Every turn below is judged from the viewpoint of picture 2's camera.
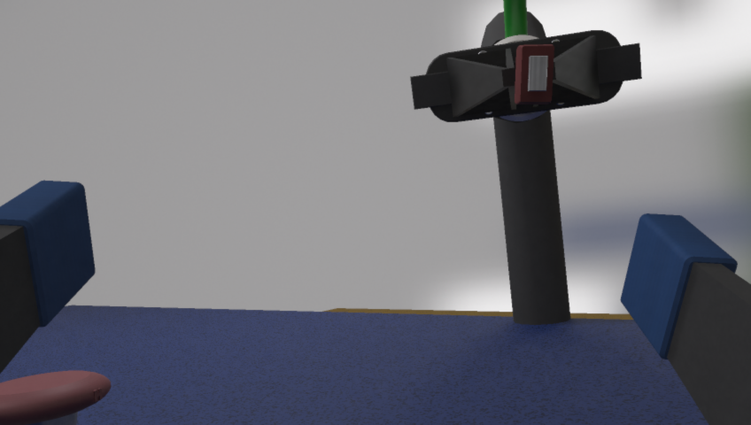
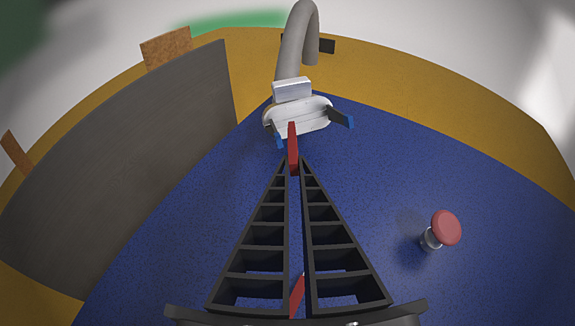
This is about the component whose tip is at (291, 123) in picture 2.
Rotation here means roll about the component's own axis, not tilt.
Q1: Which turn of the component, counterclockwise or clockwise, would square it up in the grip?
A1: clockwise
